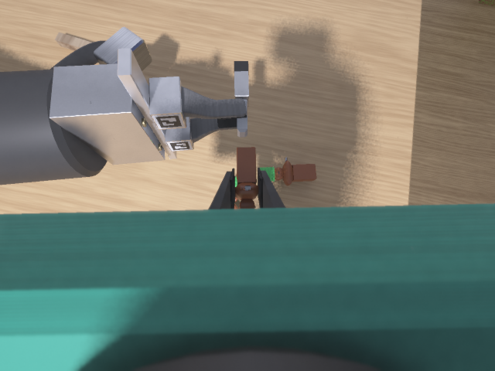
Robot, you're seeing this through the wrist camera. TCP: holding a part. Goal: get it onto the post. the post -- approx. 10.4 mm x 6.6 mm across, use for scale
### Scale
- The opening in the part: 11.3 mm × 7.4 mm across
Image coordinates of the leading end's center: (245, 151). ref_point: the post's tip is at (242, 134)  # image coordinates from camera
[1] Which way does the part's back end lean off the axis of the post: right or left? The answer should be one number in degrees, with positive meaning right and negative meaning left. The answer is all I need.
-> 0
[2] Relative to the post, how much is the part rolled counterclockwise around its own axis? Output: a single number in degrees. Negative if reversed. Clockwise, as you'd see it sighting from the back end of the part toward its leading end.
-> -1
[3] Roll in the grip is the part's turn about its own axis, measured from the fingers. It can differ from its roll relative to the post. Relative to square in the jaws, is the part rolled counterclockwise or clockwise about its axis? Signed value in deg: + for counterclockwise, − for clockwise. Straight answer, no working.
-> -3
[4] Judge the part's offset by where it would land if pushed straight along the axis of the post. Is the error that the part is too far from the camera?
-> Yes
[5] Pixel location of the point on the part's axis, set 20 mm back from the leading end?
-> (246, 180)
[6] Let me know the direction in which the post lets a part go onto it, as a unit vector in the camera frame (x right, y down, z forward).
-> [-0.02, -0.97, 0.26]
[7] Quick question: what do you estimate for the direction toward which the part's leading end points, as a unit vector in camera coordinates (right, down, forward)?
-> [-0.02, -0.97, 0.22]
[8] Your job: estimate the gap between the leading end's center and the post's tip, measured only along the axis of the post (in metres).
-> 0.0087 m
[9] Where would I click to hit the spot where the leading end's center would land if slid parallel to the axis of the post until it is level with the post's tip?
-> (245, 139)
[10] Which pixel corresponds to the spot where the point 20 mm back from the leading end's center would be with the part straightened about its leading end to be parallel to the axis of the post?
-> (246, 180)
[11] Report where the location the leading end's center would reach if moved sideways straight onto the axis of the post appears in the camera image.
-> (242, 147)
